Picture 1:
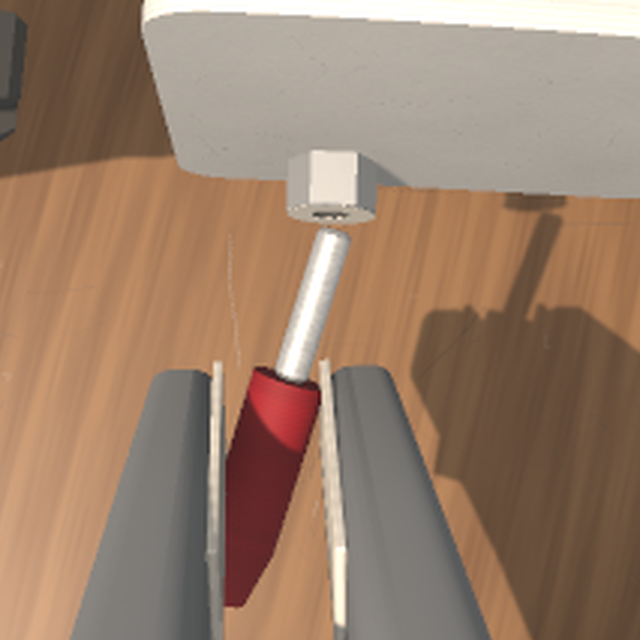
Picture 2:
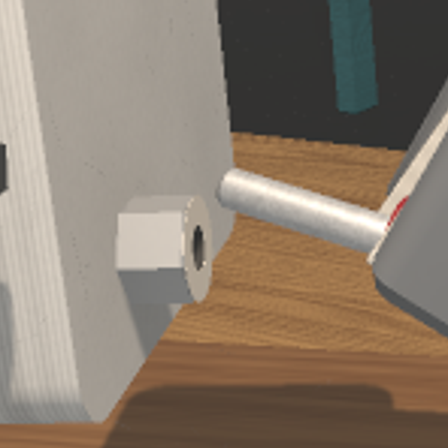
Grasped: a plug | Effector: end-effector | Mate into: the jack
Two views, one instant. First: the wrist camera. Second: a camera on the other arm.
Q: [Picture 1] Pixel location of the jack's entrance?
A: (330, 214)
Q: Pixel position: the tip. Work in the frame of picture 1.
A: (336, 230)
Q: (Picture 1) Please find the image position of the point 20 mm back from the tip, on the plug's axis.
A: (284, 395)
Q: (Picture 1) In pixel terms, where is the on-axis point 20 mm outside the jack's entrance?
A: (323, 382)
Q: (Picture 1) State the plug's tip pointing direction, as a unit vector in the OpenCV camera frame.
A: [0.30, -0.95, -0.10]
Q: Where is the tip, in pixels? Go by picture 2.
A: (223, 186)
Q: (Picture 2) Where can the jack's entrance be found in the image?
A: (198, 248)
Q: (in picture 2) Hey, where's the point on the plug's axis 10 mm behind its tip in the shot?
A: (317, 215)
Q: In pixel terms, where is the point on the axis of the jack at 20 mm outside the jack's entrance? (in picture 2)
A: (403, 242)
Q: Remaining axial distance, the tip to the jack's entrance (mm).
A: 3.0 mm
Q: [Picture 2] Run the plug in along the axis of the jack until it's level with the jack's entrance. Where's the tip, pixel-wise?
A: (192, 187)
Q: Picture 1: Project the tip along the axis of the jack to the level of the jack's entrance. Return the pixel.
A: (337, 204)
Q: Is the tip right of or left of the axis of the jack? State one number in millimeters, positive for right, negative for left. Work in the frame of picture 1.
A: 0.7
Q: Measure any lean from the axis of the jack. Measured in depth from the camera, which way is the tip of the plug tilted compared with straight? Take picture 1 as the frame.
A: Toward the camera
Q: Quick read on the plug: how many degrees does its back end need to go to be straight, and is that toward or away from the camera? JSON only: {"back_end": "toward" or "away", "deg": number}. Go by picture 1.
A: {"back_end": "toward", "deg": 15}
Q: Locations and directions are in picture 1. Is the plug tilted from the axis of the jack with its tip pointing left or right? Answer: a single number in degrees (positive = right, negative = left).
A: 15
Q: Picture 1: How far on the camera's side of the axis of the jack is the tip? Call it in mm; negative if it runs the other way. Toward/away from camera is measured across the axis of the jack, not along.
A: 6.1
